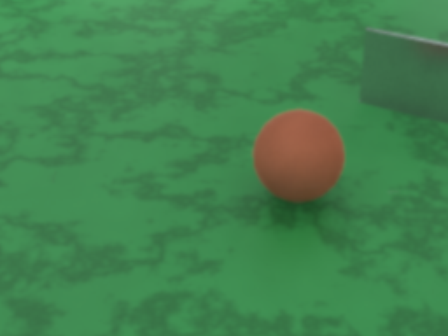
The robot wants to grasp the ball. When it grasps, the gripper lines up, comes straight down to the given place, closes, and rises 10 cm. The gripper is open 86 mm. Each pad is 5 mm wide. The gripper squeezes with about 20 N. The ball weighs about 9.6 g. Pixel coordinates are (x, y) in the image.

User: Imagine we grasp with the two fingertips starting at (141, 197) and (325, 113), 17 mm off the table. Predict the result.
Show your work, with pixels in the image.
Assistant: Way in: clear.
The fingers overlap it by 10 mm from their tips.
They only catch its edge, so the first finger pushes it aside.
Answer: A finger catches its edge, and pushes it aside.
